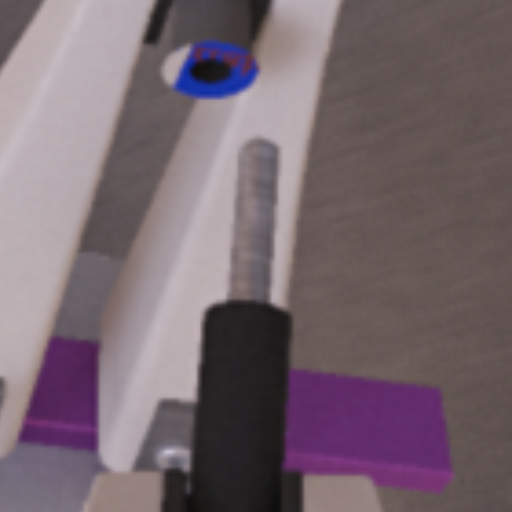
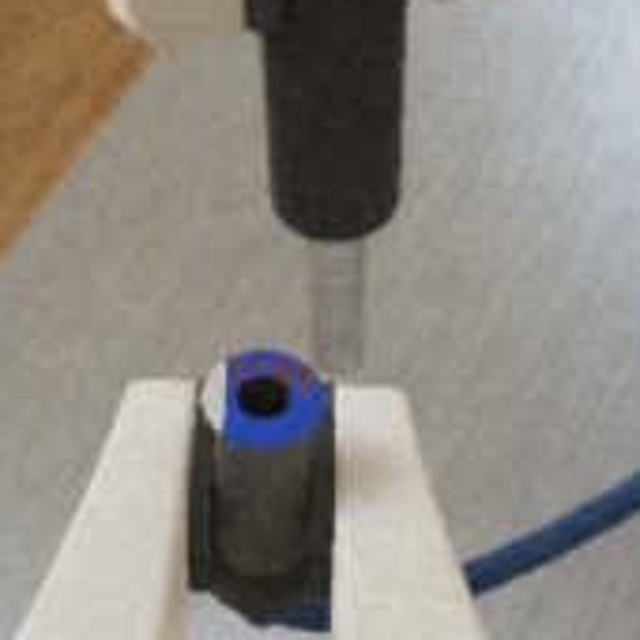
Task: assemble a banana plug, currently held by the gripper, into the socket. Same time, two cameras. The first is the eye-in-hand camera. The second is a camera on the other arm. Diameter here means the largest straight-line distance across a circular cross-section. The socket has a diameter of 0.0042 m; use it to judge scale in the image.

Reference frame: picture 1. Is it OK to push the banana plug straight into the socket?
No. Swing the banana plug's back end 4° to the right and 4° nearer to the camera, pivoting on its tip. Shift the banana plug 4.8 mm to the left and 2.8 mm nearer to the camera. Then push it straight in.
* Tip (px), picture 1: (260, 144)
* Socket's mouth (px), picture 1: (211, 71)
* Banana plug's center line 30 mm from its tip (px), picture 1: (238, 442)
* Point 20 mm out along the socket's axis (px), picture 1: (208, 253)
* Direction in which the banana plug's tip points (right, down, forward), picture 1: [0.10, -0.92, 0.39]
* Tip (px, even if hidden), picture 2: (337, 357)
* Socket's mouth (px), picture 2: (263, 397)
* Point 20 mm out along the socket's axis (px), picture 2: (263, 210)
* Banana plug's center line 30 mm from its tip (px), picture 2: (333, 55)
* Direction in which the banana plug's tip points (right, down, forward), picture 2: [0.10, 0.63, 0.77]
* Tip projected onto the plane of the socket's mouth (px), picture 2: (334, 413)
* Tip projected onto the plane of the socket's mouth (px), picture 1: (259, 87)
